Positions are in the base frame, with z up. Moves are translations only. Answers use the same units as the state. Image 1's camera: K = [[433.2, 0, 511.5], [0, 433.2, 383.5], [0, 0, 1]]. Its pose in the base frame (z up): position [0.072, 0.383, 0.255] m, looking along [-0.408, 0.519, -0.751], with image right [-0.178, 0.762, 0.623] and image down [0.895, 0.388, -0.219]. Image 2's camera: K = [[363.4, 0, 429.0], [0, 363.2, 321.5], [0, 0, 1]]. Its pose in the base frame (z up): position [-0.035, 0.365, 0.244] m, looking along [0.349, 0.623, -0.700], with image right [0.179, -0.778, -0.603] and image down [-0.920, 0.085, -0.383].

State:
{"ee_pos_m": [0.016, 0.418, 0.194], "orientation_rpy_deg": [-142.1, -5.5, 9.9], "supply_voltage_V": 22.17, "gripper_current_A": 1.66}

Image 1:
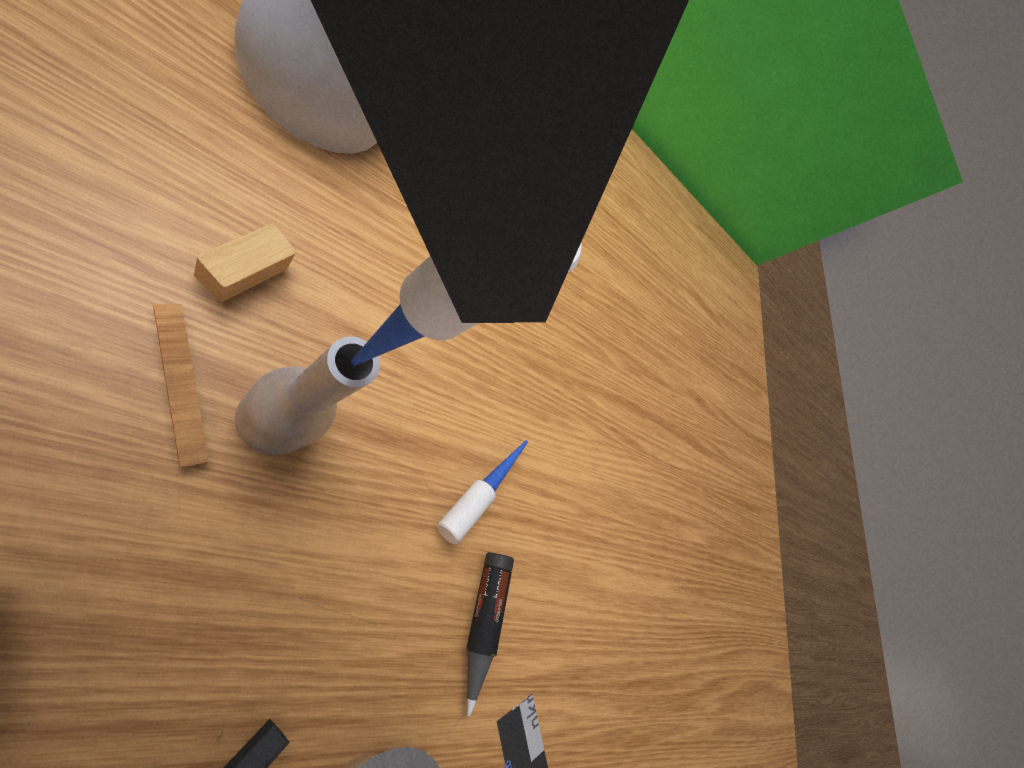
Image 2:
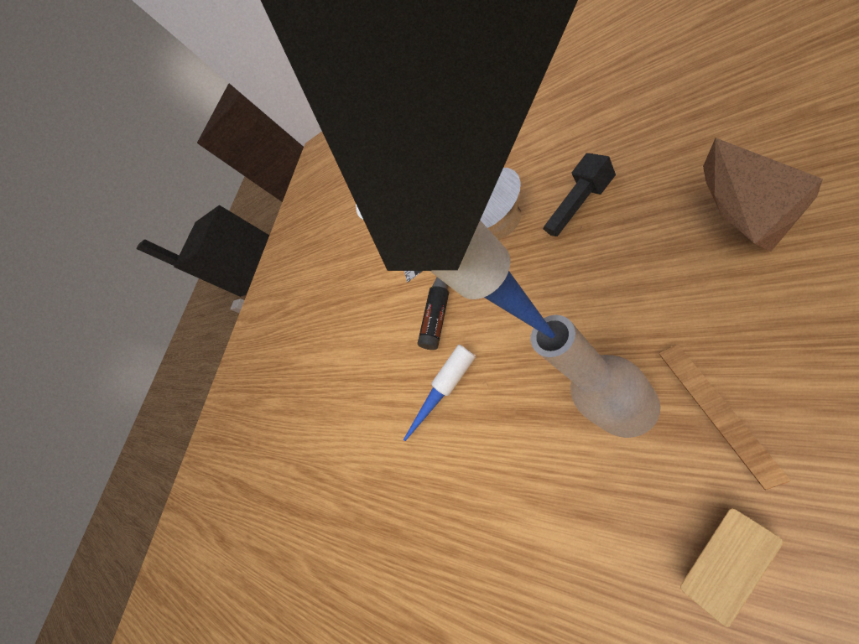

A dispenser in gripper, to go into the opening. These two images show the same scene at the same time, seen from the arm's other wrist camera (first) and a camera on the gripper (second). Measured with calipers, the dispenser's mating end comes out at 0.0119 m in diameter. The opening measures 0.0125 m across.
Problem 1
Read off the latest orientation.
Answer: [-142.1, -5.5, 9.9]
